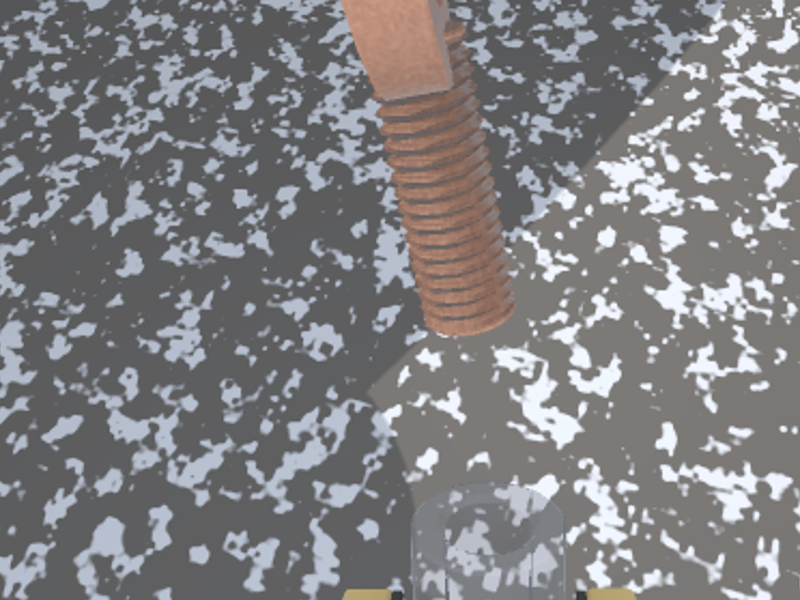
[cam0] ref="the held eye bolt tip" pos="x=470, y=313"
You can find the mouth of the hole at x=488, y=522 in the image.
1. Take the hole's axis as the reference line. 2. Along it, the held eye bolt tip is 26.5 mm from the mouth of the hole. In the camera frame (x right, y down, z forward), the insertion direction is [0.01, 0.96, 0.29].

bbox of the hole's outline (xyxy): [443, 497, 532, 549]
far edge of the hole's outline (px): x=487, y=496
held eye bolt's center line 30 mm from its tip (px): x=410, y=25
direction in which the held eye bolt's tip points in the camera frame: [0.18, 0.88, 0.43]
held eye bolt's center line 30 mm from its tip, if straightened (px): x=466, y=16
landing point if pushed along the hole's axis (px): x=473, y=529
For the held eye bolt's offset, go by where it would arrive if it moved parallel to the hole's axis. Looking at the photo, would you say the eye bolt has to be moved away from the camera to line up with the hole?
Yes
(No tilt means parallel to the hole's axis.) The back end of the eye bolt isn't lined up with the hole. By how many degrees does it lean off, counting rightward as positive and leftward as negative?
-9°
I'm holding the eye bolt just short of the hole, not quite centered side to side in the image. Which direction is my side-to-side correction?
Rightward.
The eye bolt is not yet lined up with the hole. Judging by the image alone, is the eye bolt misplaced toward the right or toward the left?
Toward the left
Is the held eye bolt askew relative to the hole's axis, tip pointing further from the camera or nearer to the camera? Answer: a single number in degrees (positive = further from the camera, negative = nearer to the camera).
+9
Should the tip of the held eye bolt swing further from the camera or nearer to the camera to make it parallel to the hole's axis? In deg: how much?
nearer, 9 degrees
